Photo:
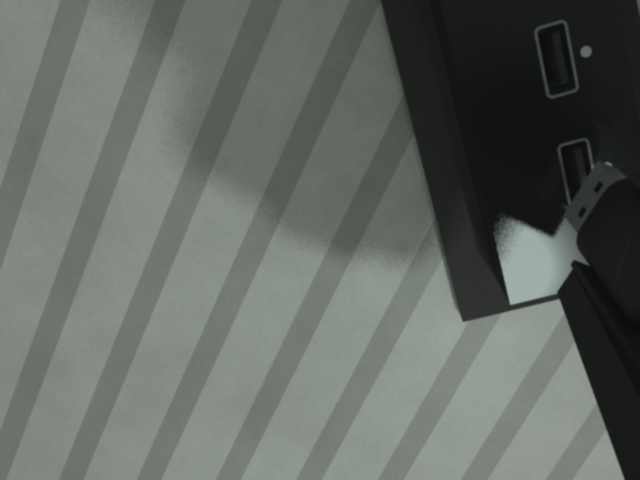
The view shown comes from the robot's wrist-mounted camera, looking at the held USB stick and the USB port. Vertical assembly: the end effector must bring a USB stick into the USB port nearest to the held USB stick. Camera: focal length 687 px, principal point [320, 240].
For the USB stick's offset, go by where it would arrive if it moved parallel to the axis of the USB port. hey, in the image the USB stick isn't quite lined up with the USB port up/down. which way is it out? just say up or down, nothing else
down
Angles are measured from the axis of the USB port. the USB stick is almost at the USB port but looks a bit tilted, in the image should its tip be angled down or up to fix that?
its tip should be angled down.
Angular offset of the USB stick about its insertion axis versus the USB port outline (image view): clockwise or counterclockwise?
clockwise
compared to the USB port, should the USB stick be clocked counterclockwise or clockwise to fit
counterclockwise
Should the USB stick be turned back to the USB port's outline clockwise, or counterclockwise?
counterclockwise
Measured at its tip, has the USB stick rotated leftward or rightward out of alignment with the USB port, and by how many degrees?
Leftward, 3°
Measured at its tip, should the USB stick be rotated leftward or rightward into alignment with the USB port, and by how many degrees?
Rightward, 3°
